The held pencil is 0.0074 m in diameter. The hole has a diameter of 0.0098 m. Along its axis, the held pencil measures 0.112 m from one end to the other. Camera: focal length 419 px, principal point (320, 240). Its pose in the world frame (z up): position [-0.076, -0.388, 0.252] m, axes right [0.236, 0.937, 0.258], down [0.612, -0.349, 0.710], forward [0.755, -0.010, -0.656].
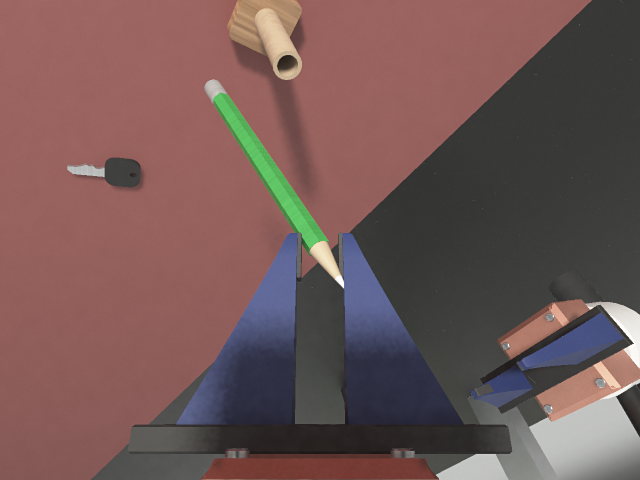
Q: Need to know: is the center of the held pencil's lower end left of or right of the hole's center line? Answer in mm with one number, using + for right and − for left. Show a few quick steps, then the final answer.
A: Leading end at (212, 86), hole at (287, 65)
Gap along the axis ≈ 12.9 mm
Pushed straight in, it lands at (209, 73)
Its miss has a component of 76.5 px left
Scale that way ≈ 2.21 px/mm
Offset = 76.5 / 2.21 = 34.6 mm
=> -34.6
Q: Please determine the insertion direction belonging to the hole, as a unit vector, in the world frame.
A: [0.00, 0.00, -1.00]
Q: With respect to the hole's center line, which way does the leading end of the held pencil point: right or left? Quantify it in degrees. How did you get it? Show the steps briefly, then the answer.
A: Leading end at (212, 86)
50 mm back along its center line: (258, 157)
If it were straight, that would be at (224, 154)
The difference has a component of 29.8 px right
At about 2.84 px/mm, that's 29.8 / 2.84 = 10.5 mm
Its rear end leans asin(10.5 / 50) = 12° that way, so its leading end points left
=> 12° left
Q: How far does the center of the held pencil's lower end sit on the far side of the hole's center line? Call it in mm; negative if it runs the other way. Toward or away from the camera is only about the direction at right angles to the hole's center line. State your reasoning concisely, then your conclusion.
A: Leading end at (212, 86), hole at (287, 65)
Gap along the axis ≈ 12.9 mm
Pushed straight in, it lands at (209, 73)
Its miss has a component of 16.6 px toward the camera
Scale that way ≈ 2.18 px/mm
Offset = 16.6 / 2.18 = 7.6 mm
=> -7.6
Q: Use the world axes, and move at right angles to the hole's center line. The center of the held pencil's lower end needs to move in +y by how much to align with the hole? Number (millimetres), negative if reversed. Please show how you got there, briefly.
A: Move right ≈ 34.6 mm, along [0.05, 1.00, 0.00]
Move away from the camera ≈ 7.6 mm, along [1.00, -0.05, 0.00]
y: 34.6 × 1.0 + 7.6 × -0.05 = 34.2 mm
=> 34.2
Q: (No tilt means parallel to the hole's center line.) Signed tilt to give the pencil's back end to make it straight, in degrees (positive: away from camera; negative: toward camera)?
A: -8°
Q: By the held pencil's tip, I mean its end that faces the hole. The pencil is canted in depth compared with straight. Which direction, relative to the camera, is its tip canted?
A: Toward the camera
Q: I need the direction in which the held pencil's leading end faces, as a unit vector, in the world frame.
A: [-0.14, -0.20, -0.97]
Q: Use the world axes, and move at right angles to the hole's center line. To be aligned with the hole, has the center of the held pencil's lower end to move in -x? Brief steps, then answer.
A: Move right ≈ 34.6 mm, along [0.05, 1.00, 0.00]
Move away from the camera ≈ 7.6 mm, along [1.00, -0.05, 0.00]
x: 34.6 × 0.05 + 7.6 × 1.0 = 9.3 mm
=> No
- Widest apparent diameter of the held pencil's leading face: 13 px
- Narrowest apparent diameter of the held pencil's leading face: 11 px
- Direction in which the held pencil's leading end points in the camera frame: [-0.47, -0.70, 0.53]
